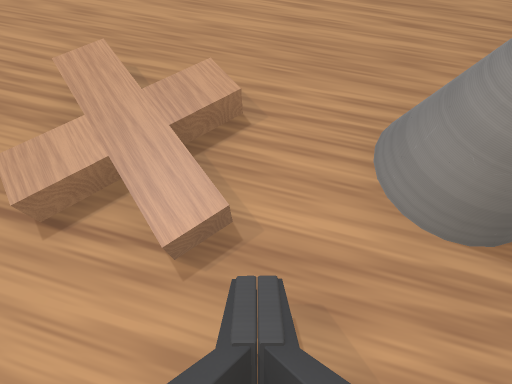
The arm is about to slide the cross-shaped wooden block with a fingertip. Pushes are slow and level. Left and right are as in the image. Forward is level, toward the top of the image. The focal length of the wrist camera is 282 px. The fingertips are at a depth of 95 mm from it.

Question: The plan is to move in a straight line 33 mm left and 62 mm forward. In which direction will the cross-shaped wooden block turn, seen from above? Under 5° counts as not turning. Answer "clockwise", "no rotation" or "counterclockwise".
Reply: counterclockwise

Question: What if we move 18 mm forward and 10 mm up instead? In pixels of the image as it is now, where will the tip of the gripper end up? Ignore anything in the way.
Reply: (257, 241)

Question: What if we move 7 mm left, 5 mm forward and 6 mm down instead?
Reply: (236, 289)

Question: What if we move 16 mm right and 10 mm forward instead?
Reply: (303, 272)

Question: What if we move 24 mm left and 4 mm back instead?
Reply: (185, 316)

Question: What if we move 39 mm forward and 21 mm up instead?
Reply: (256, 170)
